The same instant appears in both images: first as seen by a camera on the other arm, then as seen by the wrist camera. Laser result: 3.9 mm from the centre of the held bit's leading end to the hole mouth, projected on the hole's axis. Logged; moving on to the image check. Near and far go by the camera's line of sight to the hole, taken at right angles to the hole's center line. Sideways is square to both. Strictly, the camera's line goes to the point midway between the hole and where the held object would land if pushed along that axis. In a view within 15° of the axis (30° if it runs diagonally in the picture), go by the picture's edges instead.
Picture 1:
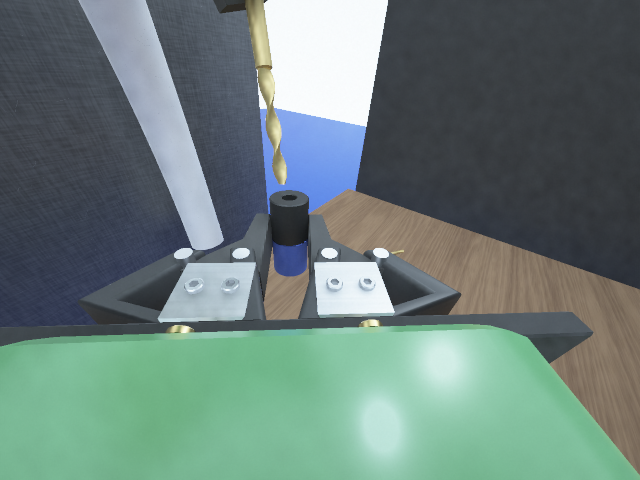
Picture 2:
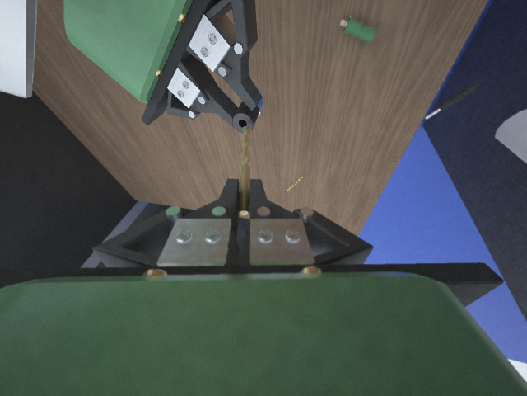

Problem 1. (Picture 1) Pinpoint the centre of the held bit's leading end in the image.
[282, 183]
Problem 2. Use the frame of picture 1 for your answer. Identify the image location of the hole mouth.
[289, 197]
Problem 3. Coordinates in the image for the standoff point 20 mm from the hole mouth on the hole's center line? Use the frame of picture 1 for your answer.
[287, 137]
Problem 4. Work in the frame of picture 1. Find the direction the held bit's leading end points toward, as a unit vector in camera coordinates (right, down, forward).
[0.09, 0.91, 0.40]
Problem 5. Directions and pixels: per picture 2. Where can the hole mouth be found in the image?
[242, 123]
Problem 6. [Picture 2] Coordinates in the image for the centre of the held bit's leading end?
[247, 128]
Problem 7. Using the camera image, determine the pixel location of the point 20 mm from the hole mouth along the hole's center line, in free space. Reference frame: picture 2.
[233, 142]
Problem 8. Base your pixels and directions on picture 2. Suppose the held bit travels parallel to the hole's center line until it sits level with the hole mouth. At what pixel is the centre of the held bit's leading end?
[248, 124]
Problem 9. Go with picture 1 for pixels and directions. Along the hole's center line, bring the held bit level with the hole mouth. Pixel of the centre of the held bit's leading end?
[282, 193]
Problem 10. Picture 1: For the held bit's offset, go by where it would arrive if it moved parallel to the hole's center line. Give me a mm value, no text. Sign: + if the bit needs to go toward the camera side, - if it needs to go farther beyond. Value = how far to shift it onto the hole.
3
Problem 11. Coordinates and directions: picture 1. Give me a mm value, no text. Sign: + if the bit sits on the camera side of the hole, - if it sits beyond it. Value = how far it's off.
-3
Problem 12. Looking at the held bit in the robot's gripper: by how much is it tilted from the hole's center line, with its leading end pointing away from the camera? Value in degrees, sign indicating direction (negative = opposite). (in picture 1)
-11
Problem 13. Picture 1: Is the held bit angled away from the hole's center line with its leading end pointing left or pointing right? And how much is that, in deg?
7° right
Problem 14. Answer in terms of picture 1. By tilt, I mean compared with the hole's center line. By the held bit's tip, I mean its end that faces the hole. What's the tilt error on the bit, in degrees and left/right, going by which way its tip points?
7° right
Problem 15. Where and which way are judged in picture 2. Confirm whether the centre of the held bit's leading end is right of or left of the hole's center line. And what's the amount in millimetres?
4 mm right
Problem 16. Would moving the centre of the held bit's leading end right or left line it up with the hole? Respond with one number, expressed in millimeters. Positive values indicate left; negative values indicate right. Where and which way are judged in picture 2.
4
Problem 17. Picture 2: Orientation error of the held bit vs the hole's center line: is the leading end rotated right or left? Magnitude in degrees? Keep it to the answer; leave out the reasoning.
13° left
